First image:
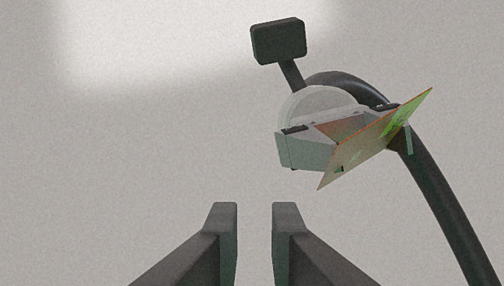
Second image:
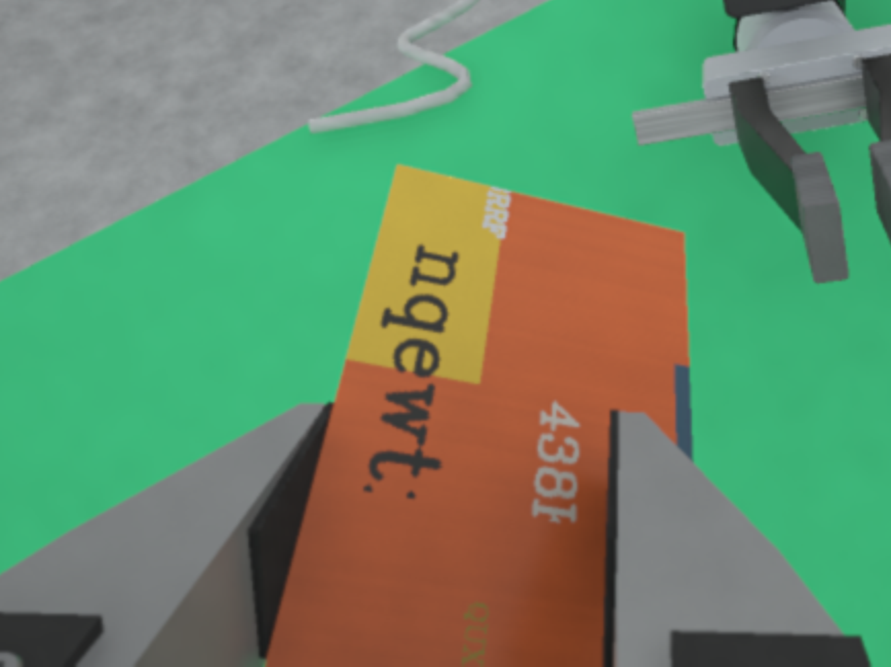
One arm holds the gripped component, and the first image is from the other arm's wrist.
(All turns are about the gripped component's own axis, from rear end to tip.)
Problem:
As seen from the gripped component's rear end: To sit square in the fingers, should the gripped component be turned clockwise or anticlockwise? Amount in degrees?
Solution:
18° anticlockwise

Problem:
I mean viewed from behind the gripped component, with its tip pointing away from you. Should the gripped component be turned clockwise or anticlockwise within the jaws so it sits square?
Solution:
Anticlockwise

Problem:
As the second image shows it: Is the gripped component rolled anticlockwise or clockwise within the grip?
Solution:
Clockwise

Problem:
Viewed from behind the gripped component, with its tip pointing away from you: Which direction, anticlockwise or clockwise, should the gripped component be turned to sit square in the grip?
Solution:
Anticlockwise
